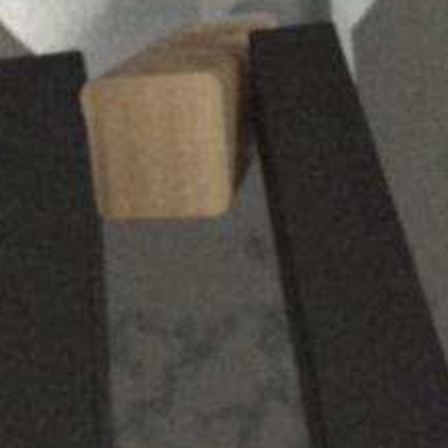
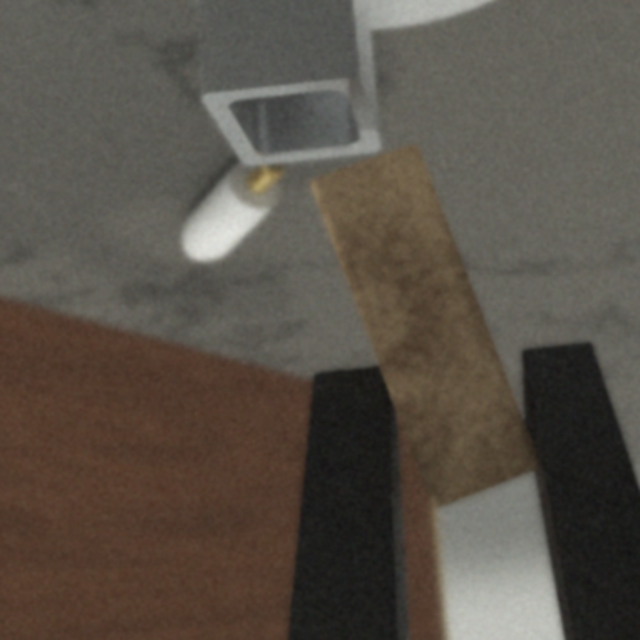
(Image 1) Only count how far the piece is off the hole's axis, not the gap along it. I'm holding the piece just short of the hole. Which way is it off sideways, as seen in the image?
Left.

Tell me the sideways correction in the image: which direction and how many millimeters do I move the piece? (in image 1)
Right, 7 mm

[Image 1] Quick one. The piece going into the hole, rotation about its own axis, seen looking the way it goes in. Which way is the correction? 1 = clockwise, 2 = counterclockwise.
2

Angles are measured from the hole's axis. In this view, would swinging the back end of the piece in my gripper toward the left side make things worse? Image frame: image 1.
Yes

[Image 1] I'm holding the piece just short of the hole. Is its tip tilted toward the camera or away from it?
Away from the camera.

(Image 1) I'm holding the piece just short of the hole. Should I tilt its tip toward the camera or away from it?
Toward the camera.

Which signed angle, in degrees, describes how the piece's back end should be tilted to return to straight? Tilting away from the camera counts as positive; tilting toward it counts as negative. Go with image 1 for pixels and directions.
+14.6°
